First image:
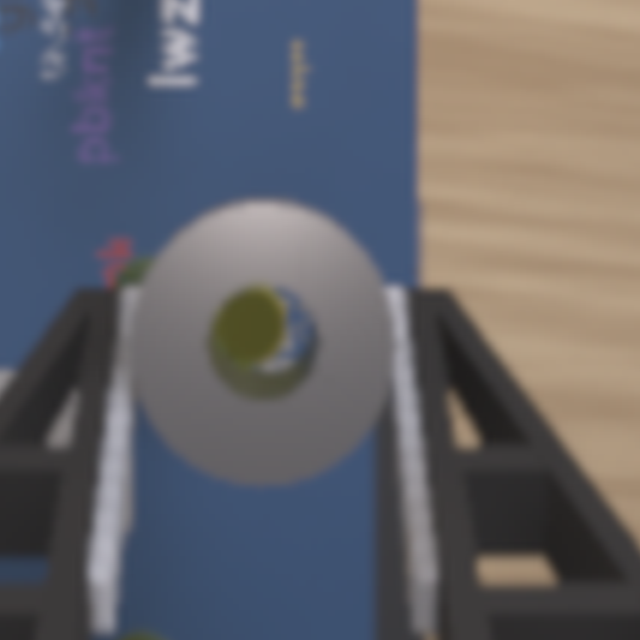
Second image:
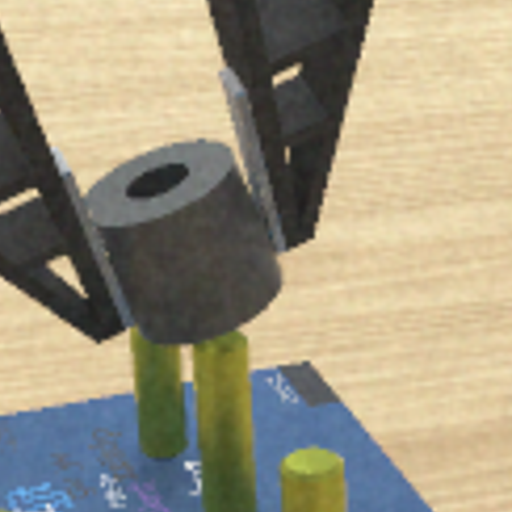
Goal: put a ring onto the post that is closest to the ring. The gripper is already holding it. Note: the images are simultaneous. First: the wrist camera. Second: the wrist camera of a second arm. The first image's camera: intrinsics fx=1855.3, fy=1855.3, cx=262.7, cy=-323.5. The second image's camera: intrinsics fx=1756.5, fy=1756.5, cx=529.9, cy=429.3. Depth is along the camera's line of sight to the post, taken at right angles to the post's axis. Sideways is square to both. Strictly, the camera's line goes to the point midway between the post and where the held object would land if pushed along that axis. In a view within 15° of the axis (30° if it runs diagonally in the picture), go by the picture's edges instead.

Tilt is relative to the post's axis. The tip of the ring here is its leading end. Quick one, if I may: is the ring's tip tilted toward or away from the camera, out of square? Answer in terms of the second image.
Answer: Away
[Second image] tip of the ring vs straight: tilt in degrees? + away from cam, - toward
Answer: +5°
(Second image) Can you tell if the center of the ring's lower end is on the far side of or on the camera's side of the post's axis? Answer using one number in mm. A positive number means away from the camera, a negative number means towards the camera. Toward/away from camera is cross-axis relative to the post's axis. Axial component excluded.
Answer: 1
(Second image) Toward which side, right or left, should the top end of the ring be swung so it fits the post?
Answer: right
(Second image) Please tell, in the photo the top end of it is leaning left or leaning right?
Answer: left
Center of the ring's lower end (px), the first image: (263, 319)
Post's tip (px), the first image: (251, 325)
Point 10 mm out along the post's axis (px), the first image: (286, 336)
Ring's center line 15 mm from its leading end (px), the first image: (263, 336)
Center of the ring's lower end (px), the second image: (211, 301)
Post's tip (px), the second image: (219, 336)
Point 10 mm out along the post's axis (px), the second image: (215, 270)
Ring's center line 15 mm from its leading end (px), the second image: (169, 209)
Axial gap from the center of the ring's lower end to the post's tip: 5 mm
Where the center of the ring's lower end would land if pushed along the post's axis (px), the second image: (213, 334)
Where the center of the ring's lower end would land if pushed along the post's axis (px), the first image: (245, 314)
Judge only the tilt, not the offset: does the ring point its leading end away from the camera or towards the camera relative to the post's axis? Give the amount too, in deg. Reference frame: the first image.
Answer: Away, 18°
